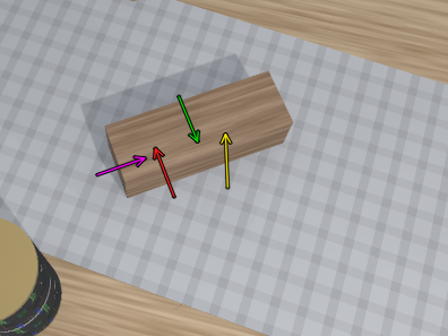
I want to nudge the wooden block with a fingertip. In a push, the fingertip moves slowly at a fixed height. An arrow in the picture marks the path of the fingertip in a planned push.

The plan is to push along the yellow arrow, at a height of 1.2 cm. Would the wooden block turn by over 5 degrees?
Yes
